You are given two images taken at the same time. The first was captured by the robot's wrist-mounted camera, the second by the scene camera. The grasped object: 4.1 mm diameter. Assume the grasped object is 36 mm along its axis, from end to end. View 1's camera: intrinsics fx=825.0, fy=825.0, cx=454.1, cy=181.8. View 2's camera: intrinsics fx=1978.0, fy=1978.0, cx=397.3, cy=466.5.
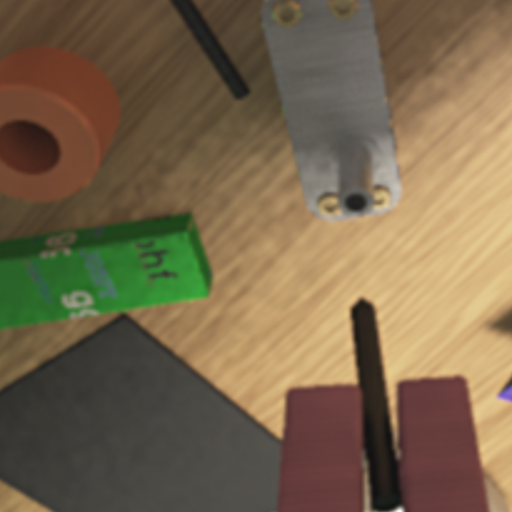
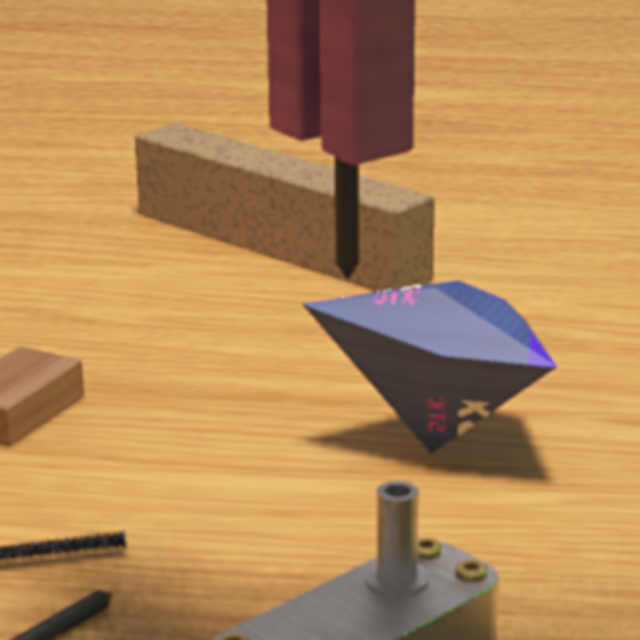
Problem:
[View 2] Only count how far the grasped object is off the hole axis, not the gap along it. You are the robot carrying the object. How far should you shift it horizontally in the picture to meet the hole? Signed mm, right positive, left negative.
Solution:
+8 mm
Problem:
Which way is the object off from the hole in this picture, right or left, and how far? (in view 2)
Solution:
Left, 8 mm
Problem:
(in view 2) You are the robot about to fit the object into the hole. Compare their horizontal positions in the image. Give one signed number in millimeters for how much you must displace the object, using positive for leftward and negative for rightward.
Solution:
-8 mm
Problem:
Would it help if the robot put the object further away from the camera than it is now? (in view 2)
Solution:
Yes
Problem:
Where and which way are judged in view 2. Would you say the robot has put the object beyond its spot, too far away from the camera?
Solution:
No
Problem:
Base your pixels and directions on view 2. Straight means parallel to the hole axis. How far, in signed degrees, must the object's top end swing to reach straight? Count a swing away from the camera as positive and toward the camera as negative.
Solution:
-4°
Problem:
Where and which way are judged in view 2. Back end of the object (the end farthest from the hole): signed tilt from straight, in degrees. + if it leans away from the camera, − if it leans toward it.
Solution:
4°
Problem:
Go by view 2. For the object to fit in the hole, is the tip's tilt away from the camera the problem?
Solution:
No
